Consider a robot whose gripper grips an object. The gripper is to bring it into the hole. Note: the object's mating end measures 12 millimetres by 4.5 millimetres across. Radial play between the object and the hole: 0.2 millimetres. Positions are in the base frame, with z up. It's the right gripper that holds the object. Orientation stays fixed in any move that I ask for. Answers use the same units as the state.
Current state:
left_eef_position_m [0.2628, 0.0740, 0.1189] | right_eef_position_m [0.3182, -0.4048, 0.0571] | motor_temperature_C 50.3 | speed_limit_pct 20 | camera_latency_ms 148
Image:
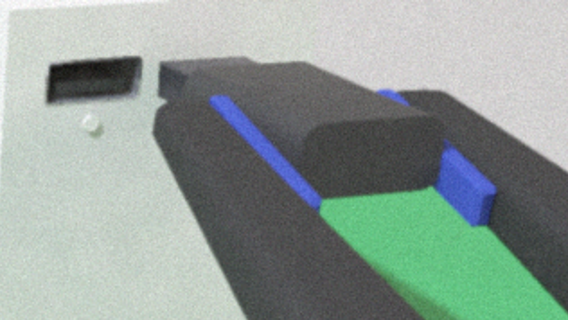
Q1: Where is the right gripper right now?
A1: [0.3182, -0.4048, 0.0571]

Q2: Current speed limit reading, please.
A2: 20%

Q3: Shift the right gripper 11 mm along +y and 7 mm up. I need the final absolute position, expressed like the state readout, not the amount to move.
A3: [0.3182, -0.3938, 0.0641]
